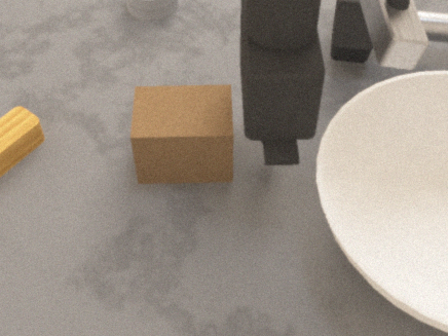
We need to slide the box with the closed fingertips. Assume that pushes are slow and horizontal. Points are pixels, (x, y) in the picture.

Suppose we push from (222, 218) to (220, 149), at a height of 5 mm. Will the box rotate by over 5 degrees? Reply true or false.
true
